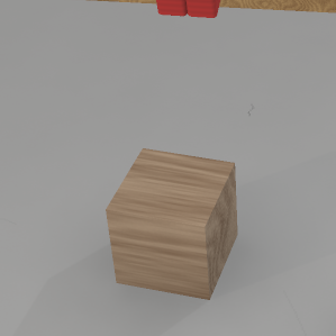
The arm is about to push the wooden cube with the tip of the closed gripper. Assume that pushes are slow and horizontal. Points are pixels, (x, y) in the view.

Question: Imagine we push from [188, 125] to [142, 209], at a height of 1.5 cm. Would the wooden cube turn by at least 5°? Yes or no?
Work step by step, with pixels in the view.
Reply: In the view, it goes mostly down.
The center of mass is at [175, 222].
The push's line passes left of the center of mass.
Pushing down, left of the center of mass, turns it counterclockwise.
Answer: Yes
